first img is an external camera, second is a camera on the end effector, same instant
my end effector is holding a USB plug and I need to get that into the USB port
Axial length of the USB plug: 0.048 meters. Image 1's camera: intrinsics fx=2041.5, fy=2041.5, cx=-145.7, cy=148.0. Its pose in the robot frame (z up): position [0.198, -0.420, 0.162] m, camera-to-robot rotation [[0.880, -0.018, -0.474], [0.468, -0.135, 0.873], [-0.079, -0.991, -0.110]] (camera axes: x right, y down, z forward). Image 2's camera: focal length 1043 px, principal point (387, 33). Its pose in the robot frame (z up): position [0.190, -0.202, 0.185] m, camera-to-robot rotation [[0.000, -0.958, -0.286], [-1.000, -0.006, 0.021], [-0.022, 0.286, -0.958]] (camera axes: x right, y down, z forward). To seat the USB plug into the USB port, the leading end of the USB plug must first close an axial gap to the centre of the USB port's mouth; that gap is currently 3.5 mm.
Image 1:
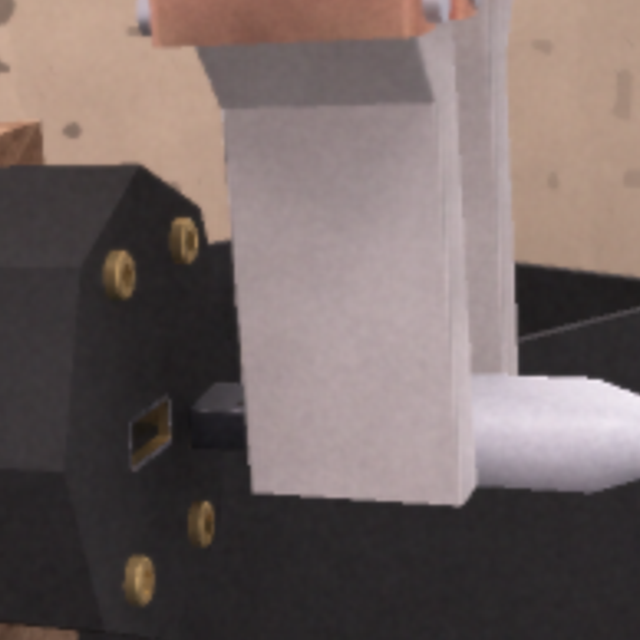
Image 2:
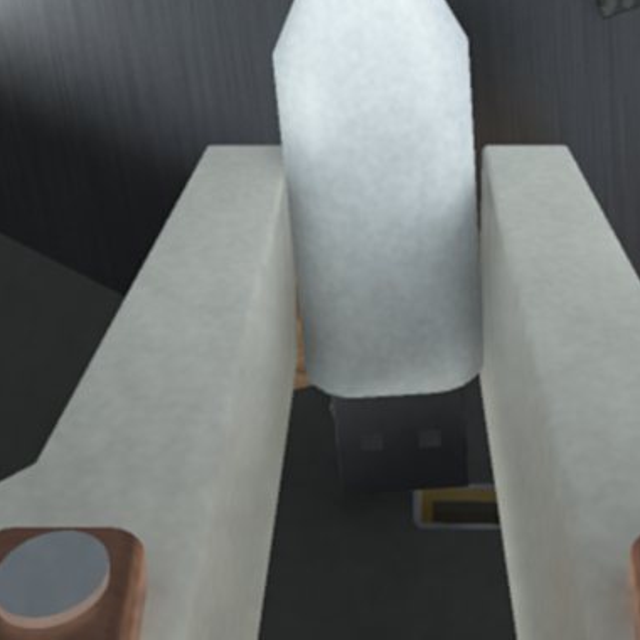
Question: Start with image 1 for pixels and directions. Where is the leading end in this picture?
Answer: (201, 414)
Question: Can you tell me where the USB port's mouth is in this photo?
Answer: (150, 432)
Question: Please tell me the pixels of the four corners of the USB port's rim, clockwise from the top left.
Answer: (129, 425), (166, 398), (169, 438), (132, 467)
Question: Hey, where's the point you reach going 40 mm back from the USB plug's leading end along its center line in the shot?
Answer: (570, 433)
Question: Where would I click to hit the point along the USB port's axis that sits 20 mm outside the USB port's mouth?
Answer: (326, 441)
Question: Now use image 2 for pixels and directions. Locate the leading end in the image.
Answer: (404, 476)
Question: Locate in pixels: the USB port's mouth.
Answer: (483, 506)
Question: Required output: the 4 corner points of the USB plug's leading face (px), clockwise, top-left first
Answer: (342, 464), (466, 457), (469, 489), (340, 497)
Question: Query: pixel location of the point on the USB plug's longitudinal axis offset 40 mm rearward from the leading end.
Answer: (372, 73)
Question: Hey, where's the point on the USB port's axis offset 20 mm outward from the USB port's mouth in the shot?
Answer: (489, 322)
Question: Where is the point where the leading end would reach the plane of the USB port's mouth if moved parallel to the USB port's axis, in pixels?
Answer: (404, 507)
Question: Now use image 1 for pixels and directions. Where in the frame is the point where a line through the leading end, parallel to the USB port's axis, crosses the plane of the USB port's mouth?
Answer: (172, 413)
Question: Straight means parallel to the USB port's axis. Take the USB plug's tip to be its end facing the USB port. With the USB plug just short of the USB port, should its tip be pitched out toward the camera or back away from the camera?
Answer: Back away from the camera
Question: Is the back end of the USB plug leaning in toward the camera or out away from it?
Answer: away
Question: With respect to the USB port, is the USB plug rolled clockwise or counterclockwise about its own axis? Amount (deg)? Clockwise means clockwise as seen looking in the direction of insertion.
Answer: Counterclockwise, 1.3°
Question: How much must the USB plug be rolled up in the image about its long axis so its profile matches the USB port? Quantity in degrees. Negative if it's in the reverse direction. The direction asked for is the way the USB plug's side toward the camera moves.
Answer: 1.3
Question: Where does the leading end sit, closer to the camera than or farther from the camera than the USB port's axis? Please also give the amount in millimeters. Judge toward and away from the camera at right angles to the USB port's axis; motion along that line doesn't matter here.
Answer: Farther, 7 mm
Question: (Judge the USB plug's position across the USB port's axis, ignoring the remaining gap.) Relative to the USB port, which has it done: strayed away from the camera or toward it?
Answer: away
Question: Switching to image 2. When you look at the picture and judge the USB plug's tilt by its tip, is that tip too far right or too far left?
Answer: The tip is too far right.
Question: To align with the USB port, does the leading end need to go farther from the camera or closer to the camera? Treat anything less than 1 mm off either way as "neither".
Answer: neither
